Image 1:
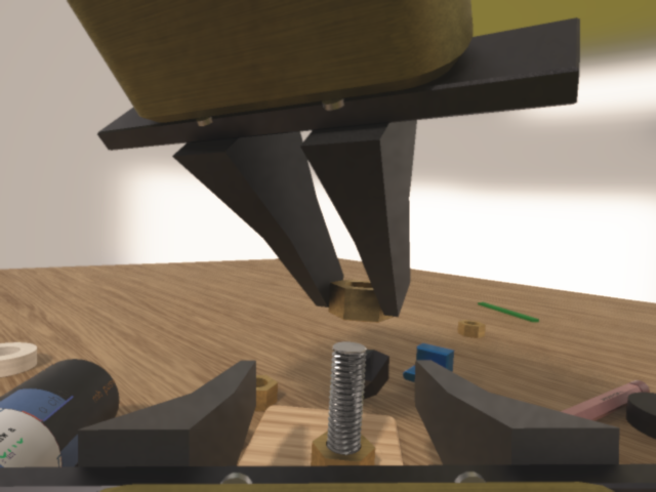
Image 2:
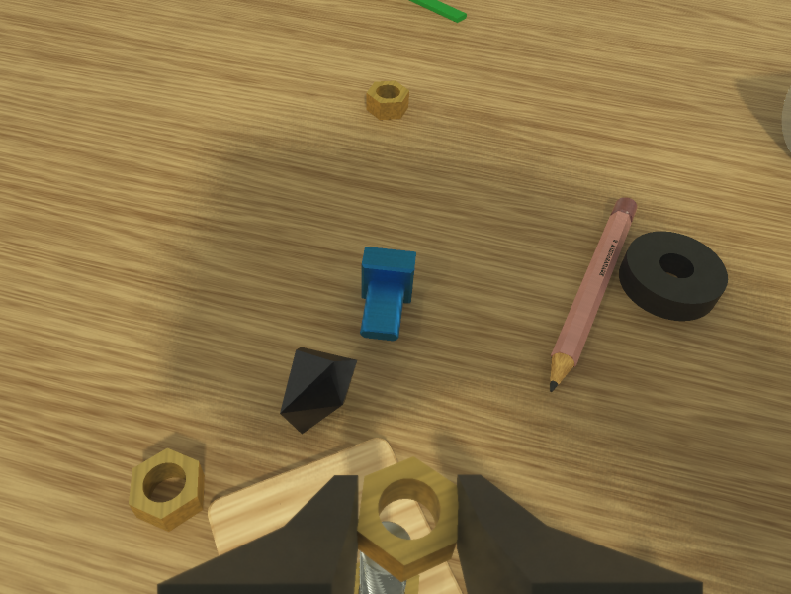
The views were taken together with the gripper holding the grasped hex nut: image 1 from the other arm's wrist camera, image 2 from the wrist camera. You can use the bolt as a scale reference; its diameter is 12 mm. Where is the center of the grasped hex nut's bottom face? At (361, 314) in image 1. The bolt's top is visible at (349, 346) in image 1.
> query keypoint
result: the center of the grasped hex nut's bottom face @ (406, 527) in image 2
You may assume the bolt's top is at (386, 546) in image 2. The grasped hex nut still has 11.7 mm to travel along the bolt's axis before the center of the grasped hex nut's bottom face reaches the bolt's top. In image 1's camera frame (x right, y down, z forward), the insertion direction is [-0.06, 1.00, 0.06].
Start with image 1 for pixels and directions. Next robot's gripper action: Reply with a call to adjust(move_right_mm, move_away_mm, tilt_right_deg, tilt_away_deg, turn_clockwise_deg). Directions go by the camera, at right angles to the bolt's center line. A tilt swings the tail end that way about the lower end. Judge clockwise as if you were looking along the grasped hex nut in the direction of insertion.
adjust(-3.2, 1.7, 0, 0, 0)
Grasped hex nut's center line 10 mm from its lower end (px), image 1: (362, 285)
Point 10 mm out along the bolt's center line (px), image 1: (351, 317)
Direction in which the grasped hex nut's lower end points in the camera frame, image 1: [-0.06, 1.00, 0.06]
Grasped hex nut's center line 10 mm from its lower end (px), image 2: (409, 508)
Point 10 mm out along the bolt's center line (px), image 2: (388, 529)
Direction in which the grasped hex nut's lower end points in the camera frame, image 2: [-0.05, 0.65, 0.76]
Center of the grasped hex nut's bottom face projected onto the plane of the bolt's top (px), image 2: (402, 547)
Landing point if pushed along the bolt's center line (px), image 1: (358, 348)
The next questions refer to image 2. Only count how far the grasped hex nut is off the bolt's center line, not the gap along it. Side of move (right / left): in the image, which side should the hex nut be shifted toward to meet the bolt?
Left
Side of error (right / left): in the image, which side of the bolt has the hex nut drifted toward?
Right
